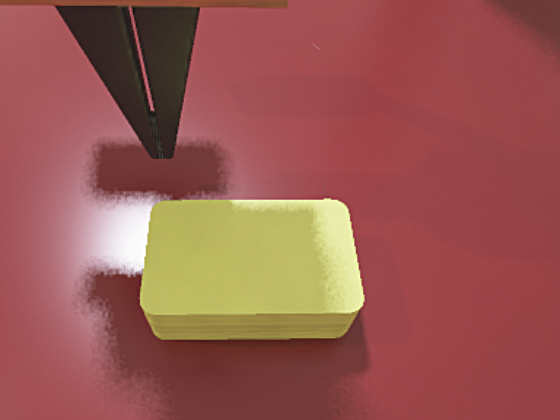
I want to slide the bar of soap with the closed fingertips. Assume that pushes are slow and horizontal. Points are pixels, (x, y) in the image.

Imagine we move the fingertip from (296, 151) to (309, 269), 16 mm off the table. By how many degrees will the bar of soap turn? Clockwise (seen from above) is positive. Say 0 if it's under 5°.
28
